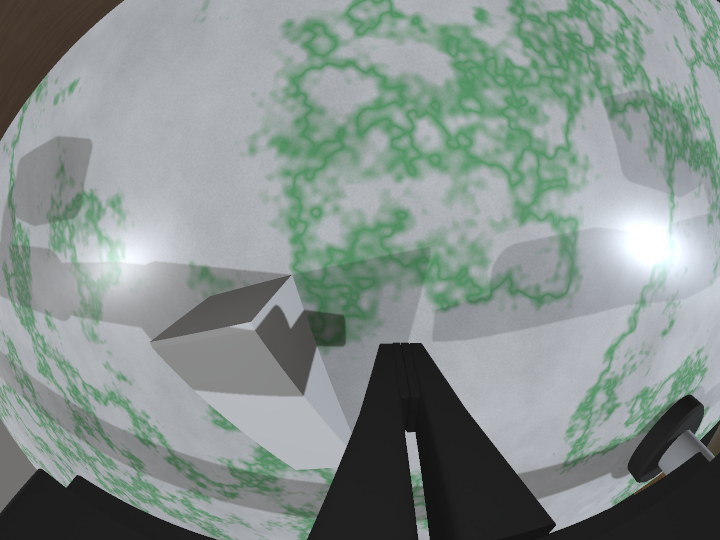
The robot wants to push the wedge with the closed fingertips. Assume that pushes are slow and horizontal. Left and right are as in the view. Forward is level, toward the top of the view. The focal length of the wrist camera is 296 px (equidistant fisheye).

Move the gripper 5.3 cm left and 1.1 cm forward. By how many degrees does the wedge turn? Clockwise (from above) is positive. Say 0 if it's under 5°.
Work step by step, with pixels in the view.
The push goes from [399, 359] to [238, 323].
In the view, it goes mostly left.
The center of mass is at [271, 386]. Projected to the push's height, it's at [269, 390].
The push's line passes above the center of mass.
Pushing left, above the center of mass, turns it counterclockwise.
Answer: -29
